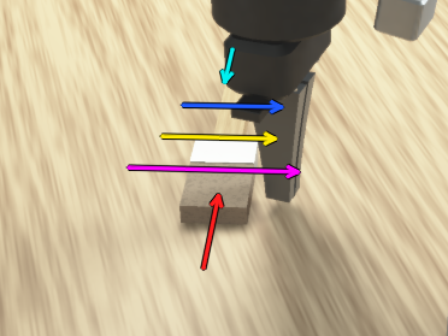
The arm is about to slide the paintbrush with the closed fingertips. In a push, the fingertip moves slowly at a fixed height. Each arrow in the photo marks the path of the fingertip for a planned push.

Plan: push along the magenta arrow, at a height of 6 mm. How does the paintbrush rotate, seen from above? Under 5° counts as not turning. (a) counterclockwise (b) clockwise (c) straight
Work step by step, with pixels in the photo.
The push goes from (129, 167) to (297, 171).
In the photo, it goes mostly right.
The center of mass is at (227, 147).
The push's line passes below the center of mass.
Pushing right, below the center of mass, turns it counterclockwise.
Answer: a
